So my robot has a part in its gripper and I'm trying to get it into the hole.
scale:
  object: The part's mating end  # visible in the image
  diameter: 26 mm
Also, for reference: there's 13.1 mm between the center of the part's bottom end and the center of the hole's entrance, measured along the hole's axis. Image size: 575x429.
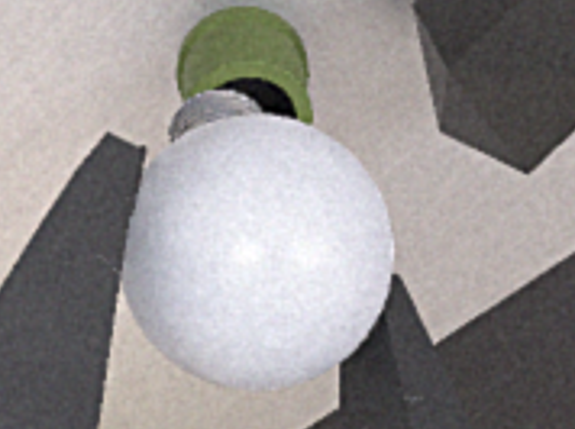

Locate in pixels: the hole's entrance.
[247, 121]
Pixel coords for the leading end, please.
[217, 135]
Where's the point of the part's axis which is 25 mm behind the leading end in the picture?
[231, 178]
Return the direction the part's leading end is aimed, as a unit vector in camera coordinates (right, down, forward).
[-0.15, -0.43, 0.89]
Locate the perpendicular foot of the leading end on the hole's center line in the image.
[250, 146]
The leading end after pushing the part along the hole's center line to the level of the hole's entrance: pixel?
[216, 110]
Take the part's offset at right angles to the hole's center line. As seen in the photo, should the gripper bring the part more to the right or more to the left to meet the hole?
It should bring it more to the right.
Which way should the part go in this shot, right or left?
It should go right.
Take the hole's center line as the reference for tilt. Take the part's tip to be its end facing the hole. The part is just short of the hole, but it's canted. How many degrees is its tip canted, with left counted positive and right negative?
+7°
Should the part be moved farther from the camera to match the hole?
Yes
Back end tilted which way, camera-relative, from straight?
Toward the camera.
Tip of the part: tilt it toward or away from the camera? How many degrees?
Toward, 7°
